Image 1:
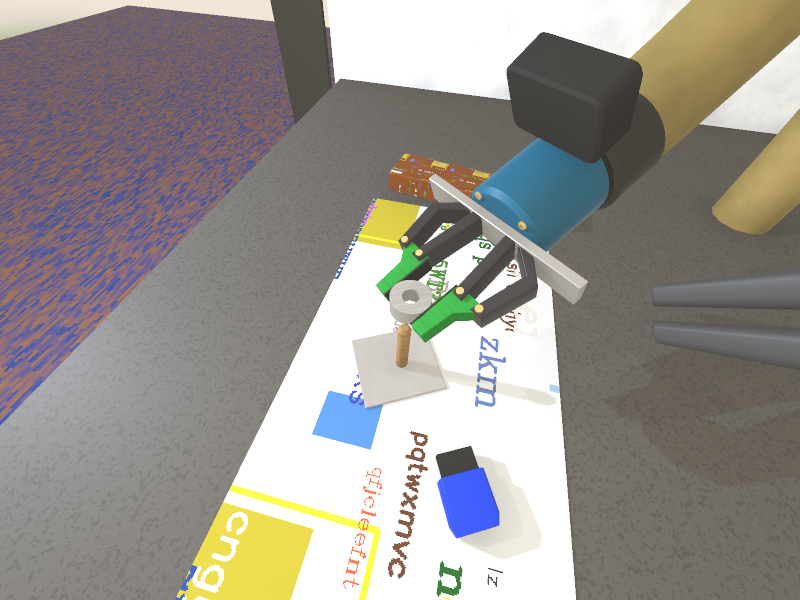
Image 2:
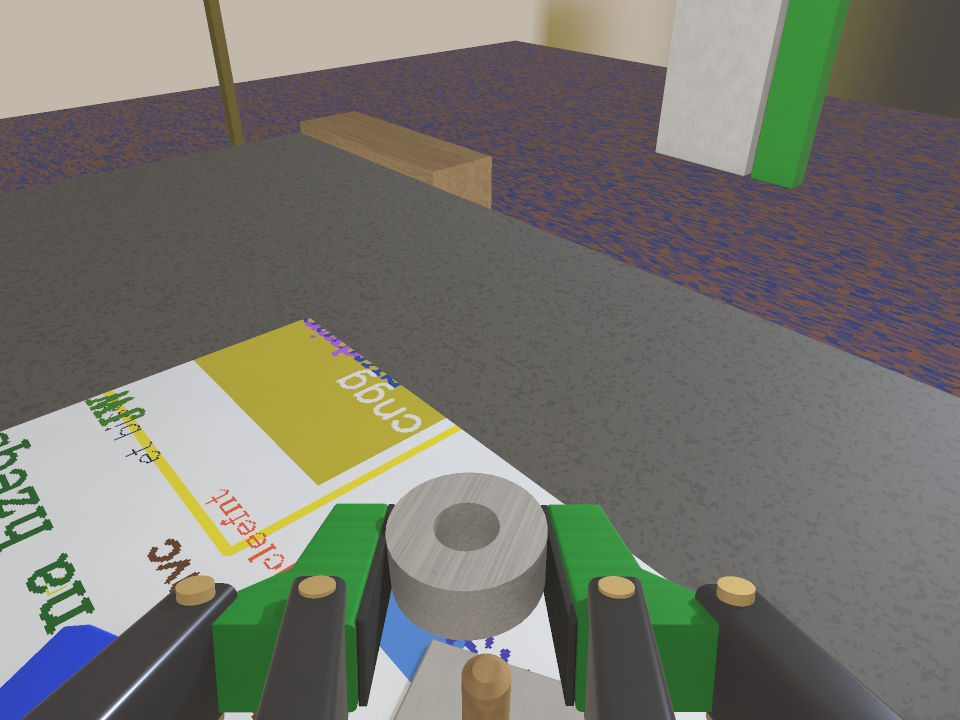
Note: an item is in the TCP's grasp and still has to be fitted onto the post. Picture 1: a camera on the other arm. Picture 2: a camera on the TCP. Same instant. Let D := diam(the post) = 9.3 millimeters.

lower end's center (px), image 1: (409, 307)
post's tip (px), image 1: (404, 327)
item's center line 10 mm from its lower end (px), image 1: (410, 297)
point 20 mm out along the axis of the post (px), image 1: (406, 310)
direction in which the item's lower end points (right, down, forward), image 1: [-0.03, 0.61, 0.79]
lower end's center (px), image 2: (468, 575)
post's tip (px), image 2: (486, 669)
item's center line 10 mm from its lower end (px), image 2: (466, 531)
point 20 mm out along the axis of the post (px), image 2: (487, 599)
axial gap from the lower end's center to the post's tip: 26.2 mm
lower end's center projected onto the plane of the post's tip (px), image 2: (469, 669)
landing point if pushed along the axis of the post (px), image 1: (407, 331)

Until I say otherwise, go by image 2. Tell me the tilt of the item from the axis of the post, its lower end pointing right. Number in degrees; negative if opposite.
1.1

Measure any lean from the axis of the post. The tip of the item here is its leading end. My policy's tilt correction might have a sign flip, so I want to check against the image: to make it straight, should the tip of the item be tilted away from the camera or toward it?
The tip should be tilted away from the camera.

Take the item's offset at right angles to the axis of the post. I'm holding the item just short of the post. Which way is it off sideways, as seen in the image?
Left.

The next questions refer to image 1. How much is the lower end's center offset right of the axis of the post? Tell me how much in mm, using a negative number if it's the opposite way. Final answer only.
2.1

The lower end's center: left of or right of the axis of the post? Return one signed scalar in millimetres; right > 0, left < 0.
2.1
